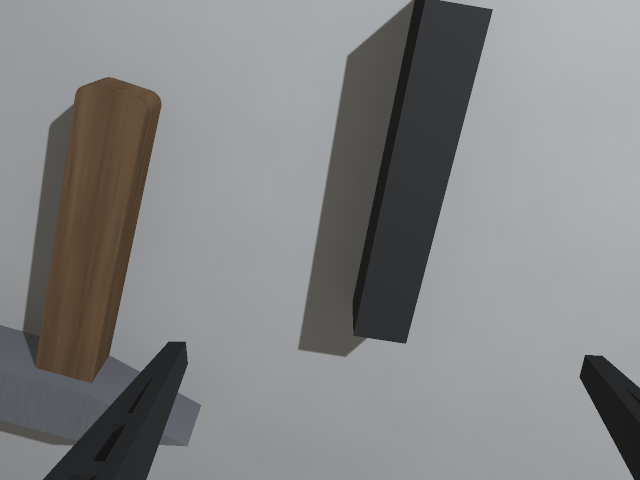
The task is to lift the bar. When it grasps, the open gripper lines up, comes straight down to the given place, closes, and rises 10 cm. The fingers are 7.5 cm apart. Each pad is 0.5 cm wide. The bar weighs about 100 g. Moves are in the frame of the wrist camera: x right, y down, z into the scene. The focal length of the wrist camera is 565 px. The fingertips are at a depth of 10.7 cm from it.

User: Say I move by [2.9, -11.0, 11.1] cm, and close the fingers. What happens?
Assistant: It's held firmly, and lifts cleanly.

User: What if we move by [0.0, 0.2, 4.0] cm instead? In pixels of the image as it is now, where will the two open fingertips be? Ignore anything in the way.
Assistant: [222, 329] and [510, 339]

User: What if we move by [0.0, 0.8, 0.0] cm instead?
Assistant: [186, 396] and [582, 410]
